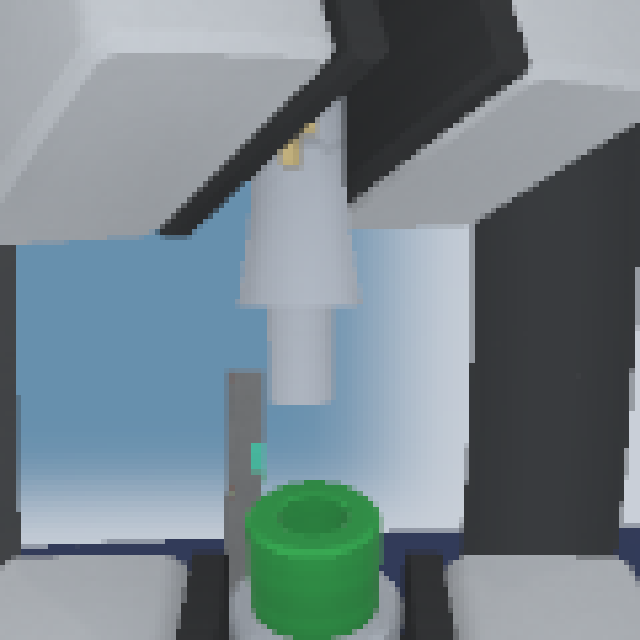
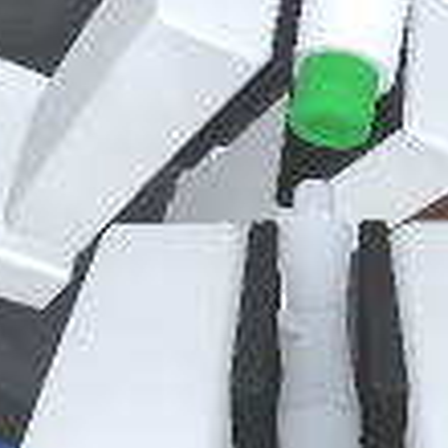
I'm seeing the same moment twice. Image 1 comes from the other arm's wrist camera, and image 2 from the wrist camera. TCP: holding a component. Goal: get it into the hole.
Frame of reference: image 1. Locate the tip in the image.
[301, 401]

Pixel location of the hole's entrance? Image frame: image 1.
[313, 513]

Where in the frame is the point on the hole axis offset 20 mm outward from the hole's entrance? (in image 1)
[306, 211]

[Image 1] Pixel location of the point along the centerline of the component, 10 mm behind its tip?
[299, 235]

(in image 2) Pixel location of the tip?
[313, 191]

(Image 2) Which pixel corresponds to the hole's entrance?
[327, 130]

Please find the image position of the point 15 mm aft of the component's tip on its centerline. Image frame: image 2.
[316, 317]

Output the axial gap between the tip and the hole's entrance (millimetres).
8

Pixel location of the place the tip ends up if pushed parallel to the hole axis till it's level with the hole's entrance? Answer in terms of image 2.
[327, 125]

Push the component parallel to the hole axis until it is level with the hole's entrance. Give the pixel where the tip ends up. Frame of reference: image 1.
[303, 505]

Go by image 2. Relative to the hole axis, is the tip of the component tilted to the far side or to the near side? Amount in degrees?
19.4° to the far side

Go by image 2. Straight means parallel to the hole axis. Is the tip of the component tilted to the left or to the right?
The tip is tilted to the left.

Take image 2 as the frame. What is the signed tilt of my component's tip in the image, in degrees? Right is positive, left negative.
-9.7°
